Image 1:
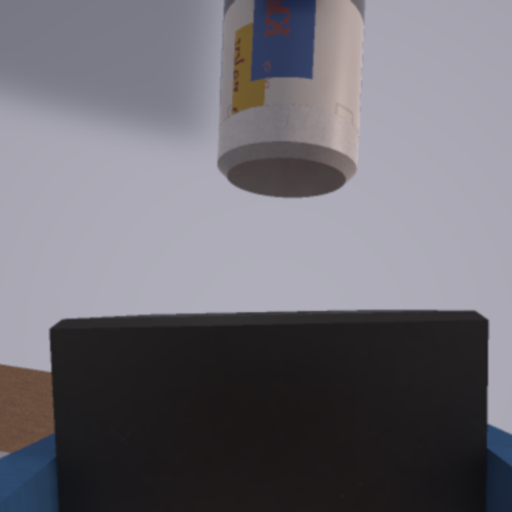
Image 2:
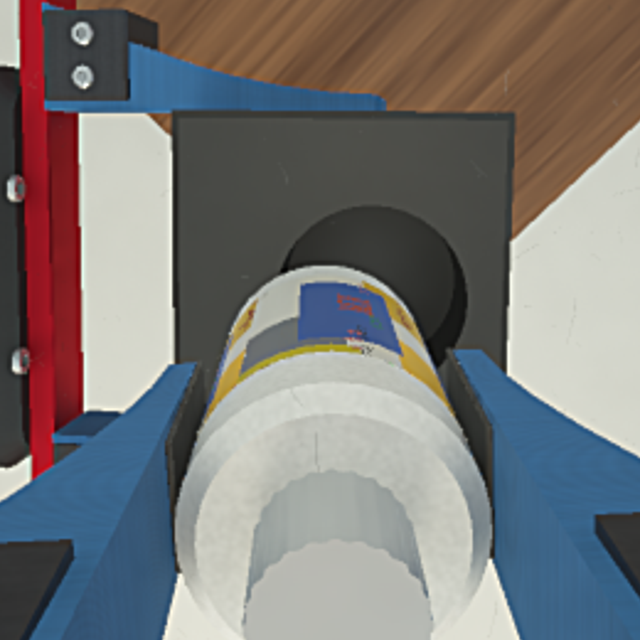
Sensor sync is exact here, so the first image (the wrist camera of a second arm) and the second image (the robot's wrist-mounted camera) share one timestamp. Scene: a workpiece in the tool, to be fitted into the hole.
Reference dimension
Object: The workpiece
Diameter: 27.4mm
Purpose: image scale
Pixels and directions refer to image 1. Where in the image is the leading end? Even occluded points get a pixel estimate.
(286, 180)

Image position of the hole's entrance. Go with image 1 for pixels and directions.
(269, 312)

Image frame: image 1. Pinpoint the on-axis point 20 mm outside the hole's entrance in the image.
(267, 218)

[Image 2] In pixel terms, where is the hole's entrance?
(371, 301)

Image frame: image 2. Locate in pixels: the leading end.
(324, 357)

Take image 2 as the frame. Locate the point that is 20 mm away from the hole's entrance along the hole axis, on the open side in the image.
(371, 323)

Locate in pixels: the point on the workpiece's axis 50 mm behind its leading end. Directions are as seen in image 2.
(332, 520)

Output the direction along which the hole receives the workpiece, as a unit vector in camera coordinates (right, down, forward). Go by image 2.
[0.06, -0.12, 0.99]

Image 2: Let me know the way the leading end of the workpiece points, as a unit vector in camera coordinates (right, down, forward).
[0.00, -0.18, 0.98]

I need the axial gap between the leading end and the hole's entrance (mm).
26.1 mm

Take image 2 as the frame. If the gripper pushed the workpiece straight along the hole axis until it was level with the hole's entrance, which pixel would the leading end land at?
(331, 322)

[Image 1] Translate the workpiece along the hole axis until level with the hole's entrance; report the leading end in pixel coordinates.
(288, 312)

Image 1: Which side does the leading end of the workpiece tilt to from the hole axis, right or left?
left

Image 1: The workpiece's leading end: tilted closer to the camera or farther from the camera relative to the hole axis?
closer

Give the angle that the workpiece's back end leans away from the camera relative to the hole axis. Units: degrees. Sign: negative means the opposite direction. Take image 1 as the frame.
4

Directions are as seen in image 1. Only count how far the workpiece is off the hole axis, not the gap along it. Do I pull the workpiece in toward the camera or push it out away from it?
Push it out away from the camera, 6.6 mm.

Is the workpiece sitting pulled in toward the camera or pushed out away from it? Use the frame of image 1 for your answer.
Pulled in toward the camera, 6.6 mm.

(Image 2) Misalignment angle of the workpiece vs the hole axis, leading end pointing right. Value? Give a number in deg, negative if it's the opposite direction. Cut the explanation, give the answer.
-3

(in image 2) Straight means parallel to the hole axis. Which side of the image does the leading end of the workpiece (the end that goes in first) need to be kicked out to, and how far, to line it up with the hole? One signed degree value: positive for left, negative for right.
-3°
